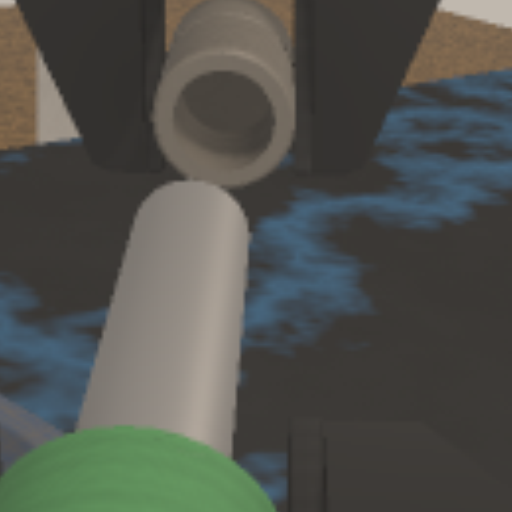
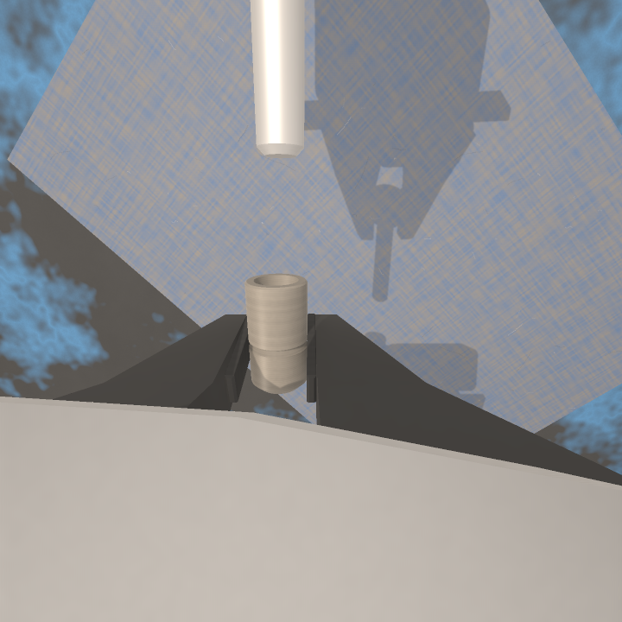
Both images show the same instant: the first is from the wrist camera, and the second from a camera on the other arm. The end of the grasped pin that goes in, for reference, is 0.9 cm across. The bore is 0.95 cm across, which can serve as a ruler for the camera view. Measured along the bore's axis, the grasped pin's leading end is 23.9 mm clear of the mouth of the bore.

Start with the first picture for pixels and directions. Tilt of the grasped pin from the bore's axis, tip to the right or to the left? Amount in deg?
0°

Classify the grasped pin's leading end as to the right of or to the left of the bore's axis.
Left

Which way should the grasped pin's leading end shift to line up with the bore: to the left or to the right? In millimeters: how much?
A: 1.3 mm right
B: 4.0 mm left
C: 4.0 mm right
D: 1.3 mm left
A

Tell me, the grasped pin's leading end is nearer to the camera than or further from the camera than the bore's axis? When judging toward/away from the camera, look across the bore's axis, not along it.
Further
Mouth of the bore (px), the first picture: [223, 121]
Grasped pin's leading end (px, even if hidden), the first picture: [192, 228]
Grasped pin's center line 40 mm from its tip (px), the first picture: [144, 495]
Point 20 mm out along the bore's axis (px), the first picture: [214, 193]
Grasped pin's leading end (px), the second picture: [280, 156]
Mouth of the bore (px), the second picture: [276, 280]
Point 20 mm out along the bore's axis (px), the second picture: [272, 177]
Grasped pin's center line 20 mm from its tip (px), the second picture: [278, 26]
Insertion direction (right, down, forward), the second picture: [0.00, 0.94, 0.33]
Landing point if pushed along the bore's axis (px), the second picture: [284, 278]
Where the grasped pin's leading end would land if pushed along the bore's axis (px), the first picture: [207, 137]
